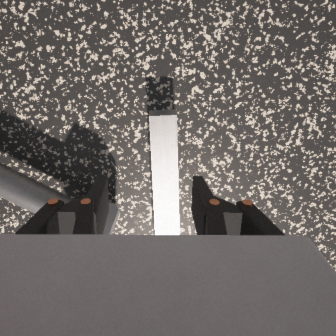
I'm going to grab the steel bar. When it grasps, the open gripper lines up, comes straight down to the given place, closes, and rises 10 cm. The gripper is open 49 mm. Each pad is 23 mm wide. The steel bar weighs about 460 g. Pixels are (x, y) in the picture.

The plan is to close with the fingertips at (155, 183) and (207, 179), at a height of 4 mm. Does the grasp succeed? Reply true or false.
false
